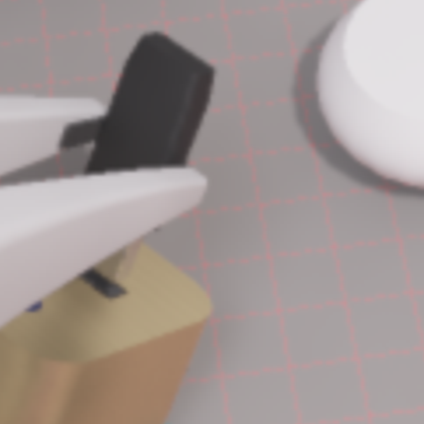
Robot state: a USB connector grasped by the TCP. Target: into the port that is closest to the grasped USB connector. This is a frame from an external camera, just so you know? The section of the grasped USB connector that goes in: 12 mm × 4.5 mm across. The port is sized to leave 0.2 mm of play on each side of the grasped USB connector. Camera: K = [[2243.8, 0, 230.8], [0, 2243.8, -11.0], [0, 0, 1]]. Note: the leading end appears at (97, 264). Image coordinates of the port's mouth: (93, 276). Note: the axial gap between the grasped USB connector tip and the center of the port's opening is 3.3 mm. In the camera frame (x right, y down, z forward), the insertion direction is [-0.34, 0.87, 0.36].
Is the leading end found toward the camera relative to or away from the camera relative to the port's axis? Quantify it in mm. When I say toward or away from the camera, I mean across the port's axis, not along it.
Toward, 1.1 mm
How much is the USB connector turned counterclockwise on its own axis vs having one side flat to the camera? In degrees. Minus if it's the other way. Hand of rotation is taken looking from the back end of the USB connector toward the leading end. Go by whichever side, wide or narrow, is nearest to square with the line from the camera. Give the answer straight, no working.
-31
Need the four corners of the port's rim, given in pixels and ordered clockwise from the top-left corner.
(61, 261), (78, 256), (125, 292), (108, 297)
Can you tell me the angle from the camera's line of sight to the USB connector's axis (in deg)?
61°
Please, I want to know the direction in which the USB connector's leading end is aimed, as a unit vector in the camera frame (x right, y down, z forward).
[-0.34, 0.87, 0.36]
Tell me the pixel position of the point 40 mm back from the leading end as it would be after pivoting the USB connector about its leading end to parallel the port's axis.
(168, 80)
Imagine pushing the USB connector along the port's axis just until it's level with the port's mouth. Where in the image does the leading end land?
(92, 279)
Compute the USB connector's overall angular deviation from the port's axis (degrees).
0°
